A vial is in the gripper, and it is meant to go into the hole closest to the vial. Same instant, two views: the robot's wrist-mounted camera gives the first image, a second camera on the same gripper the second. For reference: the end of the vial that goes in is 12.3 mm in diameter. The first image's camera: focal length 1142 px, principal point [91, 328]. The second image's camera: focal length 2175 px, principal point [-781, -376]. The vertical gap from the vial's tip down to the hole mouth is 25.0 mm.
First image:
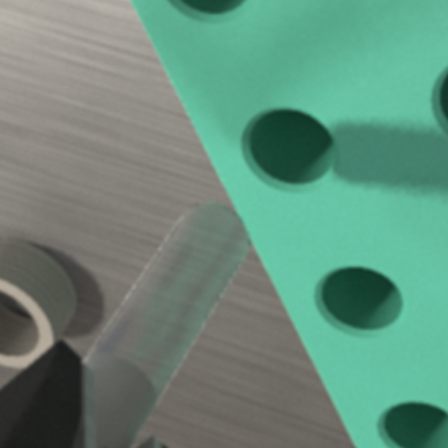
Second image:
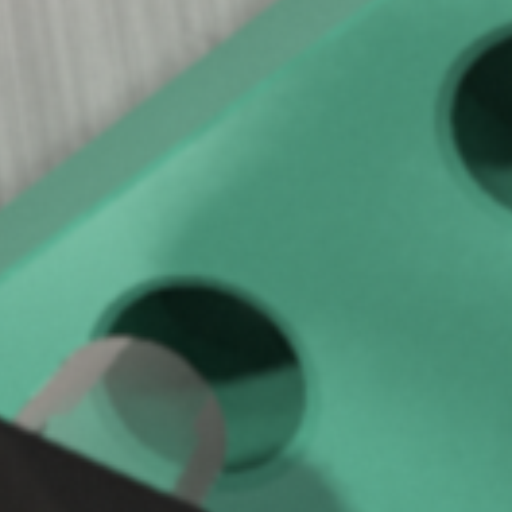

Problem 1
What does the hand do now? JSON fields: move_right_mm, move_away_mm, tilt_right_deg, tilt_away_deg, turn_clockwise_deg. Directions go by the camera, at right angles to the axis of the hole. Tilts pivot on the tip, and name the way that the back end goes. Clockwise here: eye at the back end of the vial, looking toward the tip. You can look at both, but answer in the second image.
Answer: {"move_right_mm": 3.3, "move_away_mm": 4.2, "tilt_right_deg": 4, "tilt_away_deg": 3, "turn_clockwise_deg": 0}
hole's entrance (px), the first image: [289, 151]
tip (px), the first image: [217, 230]
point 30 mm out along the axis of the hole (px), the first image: [239, 252]
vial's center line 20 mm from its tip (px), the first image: [167, 308]
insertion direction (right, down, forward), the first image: [0.38, -0.64, 0.66]
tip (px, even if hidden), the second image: [136, 421]
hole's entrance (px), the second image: [200, 383]
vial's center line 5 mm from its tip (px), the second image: [124, 439]
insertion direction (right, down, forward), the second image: [0.49, -0.02, 0.87]
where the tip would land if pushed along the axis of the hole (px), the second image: [175, 320]
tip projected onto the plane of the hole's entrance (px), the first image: [260, 148]
